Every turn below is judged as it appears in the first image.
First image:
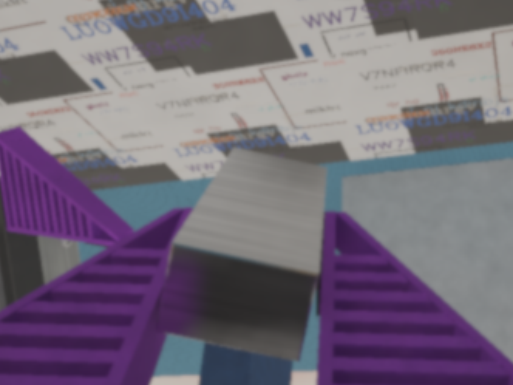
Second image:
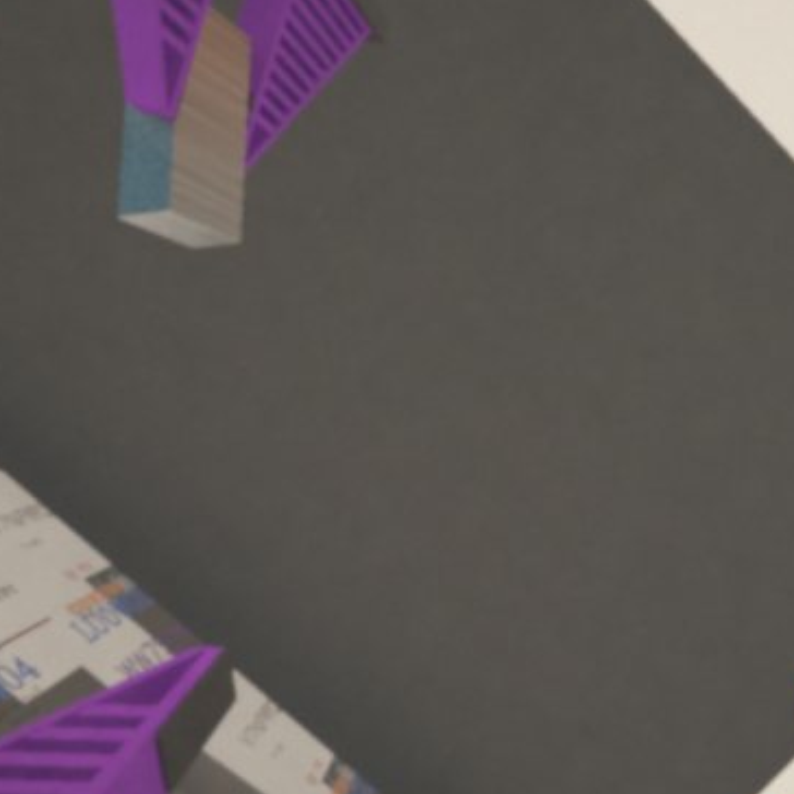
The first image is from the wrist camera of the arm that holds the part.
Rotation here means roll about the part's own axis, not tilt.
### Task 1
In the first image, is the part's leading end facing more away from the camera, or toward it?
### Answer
Away
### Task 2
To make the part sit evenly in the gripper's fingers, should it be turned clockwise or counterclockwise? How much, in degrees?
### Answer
Counterclockwise, 11°
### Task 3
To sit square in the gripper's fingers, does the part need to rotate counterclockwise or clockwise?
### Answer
Counterclockwise
